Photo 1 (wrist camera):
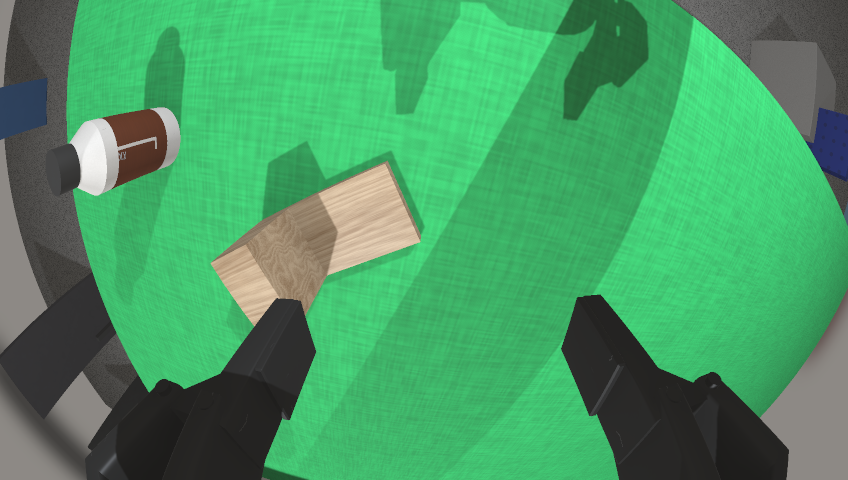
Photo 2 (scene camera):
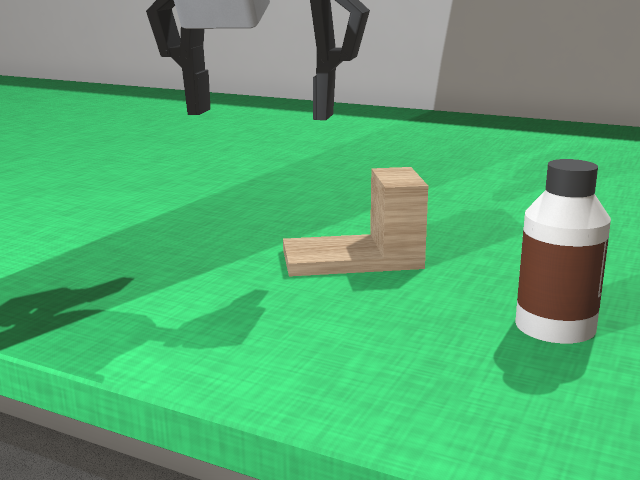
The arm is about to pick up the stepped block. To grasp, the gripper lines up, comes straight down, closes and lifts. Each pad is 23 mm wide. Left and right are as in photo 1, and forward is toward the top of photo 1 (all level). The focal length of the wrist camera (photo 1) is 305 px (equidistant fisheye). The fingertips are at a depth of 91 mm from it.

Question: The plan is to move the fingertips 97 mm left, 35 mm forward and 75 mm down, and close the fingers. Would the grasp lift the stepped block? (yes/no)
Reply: no
